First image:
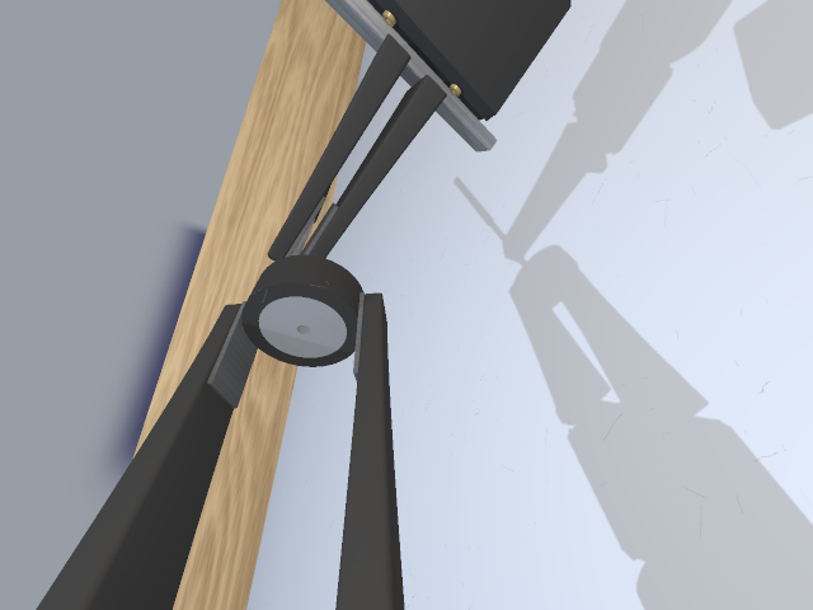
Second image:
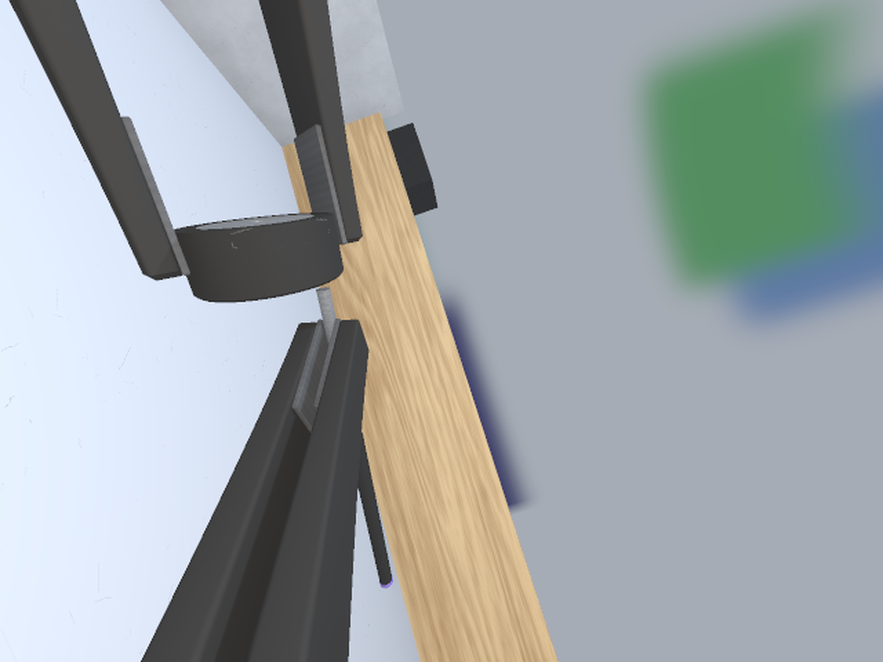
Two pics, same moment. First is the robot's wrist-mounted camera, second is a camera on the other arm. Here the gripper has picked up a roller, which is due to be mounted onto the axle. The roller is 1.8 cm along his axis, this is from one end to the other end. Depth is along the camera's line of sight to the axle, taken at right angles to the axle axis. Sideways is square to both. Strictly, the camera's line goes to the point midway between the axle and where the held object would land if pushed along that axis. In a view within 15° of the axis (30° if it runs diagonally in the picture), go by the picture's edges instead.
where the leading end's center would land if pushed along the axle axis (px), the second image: (278, 297)
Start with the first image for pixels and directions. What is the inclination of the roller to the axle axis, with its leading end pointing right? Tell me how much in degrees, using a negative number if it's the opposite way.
0
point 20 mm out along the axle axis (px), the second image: (309, 227)
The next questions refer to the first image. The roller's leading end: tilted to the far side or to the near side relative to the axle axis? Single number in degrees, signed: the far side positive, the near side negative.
0
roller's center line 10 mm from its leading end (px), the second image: (265, 248)
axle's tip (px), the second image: (323, 289)
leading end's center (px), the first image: (313, 298)
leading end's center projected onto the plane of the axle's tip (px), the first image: (315, 290)
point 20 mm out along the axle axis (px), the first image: (267, 317)
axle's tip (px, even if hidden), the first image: (281, 284)
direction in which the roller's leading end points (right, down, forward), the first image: [-0.03, -0.65, 0.76]
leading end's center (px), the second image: (274, 280)
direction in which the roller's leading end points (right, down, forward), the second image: [0.07, 0.91, 0.40]
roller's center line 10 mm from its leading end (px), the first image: (308, 315)
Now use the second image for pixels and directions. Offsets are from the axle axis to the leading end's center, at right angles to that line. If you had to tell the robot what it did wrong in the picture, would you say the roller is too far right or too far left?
I'd say it's too far left.
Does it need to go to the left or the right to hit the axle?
right
